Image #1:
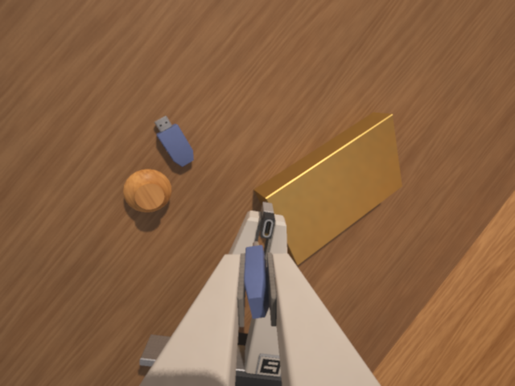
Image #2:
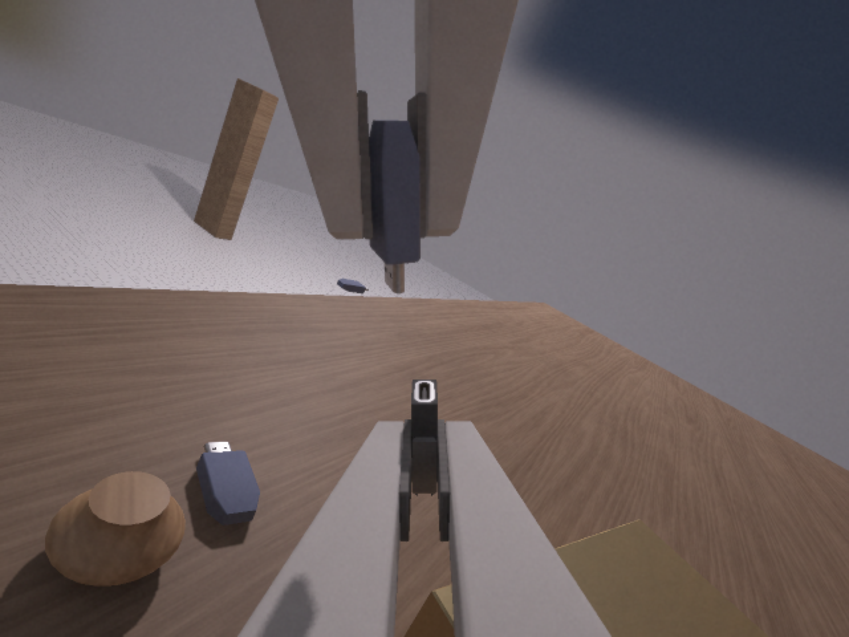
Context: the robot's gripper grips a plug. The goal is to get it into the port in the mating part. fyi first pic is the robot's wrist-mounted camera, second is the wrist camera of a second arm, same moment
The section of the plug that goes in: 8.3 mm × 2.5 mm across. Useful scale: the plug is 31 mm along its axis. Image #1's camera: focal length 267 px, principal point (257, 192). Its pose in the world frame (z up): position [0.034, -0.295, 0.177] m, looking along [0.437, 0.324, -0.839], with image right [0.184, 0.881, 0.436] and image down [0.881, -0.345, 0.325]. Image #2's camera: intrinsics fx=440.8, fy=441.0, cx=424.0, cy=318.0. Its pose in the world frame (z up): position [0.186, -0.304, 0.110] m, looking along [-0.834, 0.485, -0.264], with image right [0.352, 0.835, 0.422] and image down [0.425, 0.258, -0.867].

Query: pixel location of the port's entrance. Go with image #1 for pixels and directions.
(267, 228)

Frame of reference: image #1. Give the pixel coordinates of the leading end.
(256, 249)

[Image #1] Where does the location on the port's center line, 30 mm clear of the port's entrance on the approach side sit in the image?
(271, 261)

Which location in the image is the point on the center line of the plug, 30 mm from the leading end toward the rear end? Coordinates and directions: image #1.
(256, 304)

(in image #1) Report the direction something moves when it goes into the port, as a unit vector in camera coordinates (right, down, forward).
[-0.02, -0.31, 0.95]

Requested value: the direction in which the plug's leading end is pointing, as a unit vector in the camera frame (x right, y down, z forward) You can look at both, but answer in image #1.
[0.00, -0.41, 0.91]

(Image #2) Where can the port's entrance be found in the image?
(424, 391)

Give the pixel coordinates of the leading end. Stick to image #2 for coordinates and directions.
(394, 287)

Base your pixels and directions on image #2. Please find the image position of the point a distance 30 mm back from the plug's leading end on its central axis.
(390, 129)

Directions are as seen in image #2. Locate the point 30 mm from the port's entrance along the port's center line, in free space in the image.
(424, 256)

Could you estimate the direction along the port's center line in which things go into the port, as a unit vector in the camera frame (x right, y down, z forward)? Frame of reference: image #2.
[0.00, 0.95, 0.32]

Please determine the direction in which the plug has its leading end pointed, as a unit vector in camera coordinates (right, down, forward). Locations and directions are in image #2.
[0.00, 0.91, 0.42]

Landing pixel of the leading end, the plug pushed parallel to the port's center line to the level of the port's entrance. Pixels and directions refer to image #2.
(396, 389)

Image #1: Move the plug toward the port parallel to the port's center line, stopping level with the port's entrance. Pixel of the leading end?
(256, 225)

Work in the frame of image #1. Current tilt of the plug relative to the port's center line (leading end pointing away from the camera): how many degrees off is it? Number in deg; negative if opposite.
-6

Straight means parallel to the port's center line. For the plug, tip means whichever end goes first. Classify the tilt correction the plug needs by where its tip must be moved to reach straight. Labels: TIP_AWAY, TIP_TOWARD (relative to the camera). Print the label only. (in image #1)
TIP_AWAY

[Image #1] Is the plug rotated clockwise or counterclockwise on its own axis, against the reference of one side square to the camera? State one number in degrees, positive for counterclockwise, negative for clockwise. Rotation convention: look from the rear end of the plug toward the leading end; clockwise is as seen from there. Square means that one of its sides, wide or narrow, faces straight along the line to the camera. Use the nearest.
+10

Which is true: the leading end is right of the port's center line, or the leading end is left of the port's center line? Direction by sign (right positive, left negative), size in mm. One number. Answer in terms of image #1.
-5.8

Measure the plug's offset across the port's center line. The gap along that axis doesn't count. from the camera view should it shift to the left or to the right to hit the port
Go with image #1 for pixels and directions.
to the right

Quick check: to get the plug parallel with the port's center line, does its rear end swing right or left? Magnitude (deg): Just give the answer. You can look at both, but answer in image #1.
Right, 1 deg

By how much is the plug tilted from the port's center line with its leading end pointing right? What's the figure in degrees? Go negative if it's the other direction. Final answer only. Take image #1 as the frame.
+1

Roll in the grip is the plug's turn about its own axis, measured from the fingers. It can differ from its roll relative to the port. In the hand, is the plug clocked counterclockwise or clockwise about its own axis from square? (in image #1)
Counterclockwise

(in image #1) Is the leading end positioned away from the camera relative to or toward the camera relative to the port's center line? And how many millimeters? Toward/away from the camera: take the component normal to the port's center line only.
Toward, 2.3 mm

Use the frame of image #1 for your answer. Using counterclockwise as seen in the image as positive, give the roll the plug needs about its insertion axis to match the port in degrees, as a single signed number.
-20
